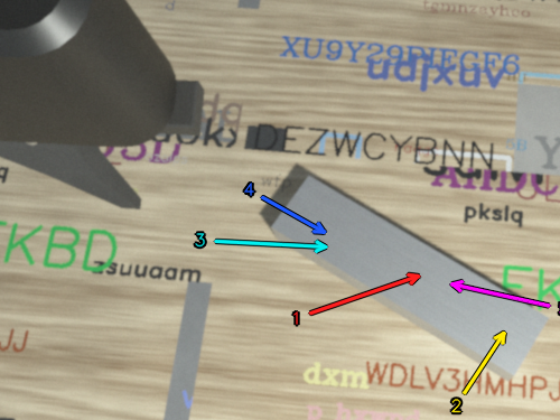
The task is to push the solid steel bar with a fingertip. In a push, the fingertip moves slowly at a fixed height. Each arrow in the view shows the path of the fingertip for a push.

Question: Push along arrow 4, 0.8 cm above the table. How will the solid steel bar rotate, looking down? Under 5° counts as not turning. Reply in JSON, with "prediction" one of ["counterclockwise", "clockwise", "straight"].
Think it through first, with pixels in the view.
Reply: The push goes from [262, 197] to [324, 232].
In the view, it goes mostly right.
The center of mass is at [407, 277].
The push's line passes through the center of mass.
Pushing right, through the center of mass, slides it with almost no turn.
Answer: {"prediction": "straight"}
